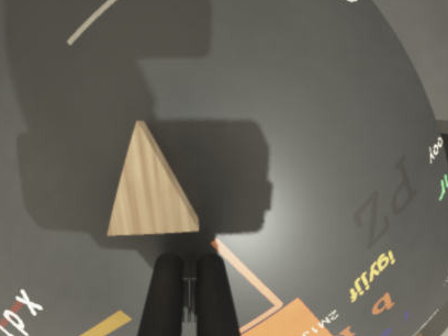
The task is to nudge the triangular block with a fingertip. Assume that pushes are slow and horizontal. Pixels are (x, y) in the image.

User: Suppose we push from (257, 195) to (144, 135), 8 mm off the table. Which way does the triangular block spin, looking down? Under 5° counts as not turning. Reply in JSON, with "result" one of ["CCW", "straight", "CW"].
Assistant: {"result": "CCW"}
